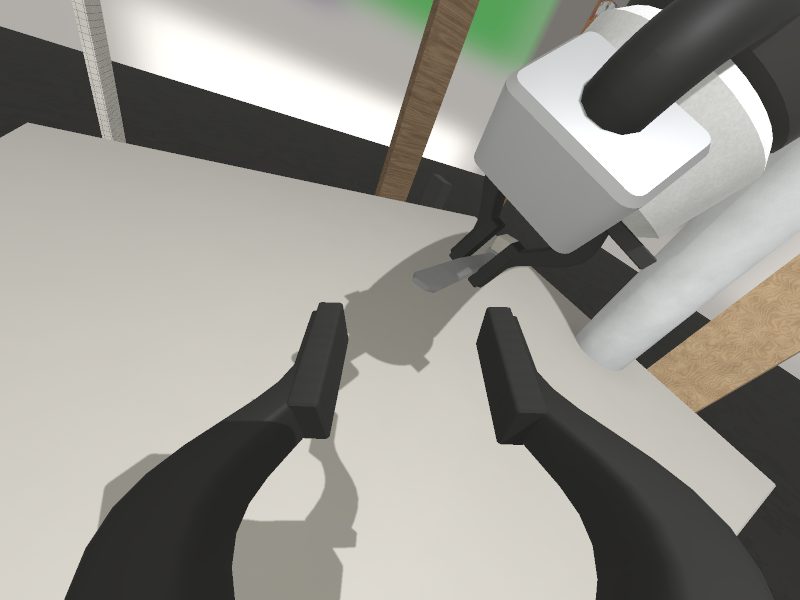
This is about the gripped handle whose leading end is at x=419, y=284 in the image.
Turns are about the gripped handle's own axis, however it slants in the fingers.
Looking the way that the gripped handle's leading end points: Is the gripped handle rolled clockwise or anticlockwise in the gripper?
Clockwise

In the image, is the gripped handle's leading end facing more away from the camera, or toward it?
Toward

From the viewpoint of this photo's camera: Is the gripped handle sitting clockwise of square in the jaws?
No
